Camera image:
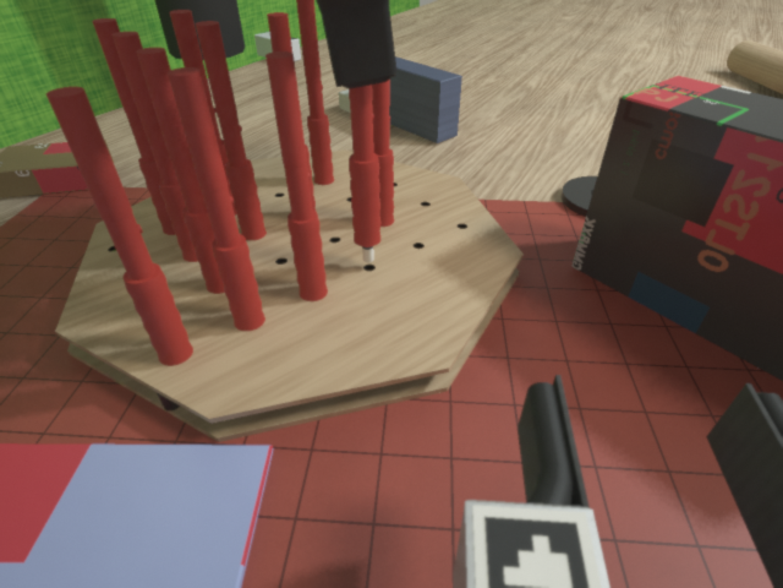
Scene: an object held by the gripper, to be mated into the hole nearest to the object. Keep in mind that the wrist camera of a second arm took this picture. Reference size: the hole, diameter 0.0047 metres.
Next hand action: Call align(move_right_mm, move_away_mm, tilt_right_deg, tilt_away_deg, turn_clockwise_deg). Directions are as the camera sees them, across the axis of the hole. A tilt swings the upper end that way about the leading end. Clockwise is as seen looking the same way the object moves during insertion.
align(0.3, 0.0, 0, 0, 0)

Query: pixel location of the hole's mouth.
(369, 267)

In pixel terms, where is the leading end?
(368, 259)

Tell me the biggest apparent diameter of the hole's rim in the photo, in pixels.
12 px

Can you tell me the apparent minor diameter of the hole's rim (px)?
7 px

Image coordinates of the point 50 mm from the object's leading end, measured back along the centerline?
(362, 126)

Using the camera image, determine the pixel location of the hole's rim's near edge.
(369, 271)

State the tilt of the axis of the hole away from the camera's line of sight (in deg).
54°

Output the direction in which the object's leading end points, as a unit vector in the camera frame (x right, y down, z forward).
[0.00, 0.77, 0.64]

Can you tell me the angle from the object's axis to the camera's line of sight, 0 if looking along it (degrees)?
55°

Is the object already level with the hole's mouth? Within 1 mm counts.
No

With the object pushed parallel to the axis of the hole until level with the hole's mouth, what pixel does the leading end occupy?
(368, 267)

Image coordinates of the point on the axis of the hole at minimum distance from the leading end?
(369, 259)

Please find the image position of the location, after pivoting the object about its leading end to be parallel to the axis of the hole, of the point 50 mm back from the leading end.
(362, 126)
